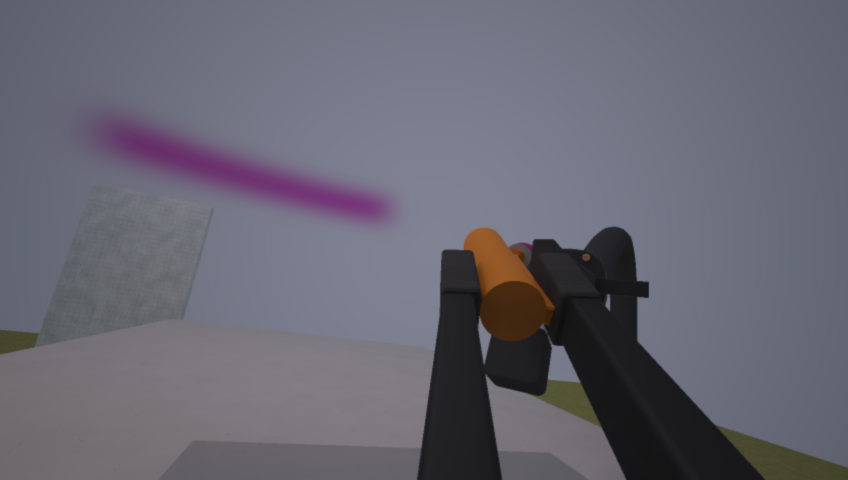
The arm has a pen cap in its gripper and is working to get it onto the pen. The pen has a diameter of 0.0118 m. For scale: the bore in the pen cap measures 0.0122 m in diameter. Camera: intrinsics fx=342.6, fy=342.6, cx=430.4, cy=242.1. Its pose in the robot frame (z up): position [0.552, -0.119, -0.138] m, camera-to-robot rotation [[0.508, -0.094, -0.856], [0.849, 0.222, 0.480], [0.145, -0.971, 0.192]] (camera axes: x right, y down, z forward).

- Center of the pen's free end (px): (514, 252)
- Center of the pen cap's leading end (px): (483, 246)
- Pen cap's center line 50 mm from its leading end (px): (510, 306)
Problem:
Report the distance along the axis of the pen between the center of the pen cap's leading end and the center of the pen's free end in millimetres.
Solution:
Hard to tell from nearly end-on: about 5 to 19 mm. A side view would settle it.
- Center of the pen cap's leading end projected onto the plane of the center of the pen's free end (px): (488, 250)
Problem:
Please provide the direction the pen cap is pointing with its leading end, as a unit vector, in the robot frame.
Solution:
[-0.79, 0.43, 0.44]
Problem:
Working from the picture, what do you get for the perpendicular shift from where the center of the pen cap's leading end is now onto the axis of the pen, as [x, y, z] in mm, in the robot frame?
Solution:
[7.9, 6.2, -0.1]
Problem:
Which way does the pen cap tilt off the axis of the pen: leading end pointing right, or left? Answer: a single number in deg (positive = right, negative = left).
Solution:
-17.5
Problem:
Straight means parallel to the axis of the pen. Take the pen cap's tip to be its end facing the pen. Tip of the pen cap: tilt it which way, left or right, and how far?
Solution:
17.5° to the right
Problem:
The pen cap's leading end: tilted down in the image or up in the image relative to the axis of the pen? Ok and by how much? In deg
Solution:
Up, 27.3°
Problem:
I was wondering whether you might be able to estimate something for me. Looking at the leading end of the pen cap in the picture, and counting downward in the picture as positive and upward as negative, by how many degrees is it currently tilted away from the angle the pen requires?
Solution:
-27.3°
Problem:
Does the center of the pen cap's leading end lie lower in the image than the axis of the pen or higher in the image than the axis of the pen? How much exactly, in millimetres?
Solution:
Higher, 1.5 mm
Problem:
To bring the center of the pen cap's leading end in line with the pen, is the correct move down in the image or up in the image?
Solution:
Down
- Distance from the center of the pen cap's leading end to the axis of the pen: 10.1 mm
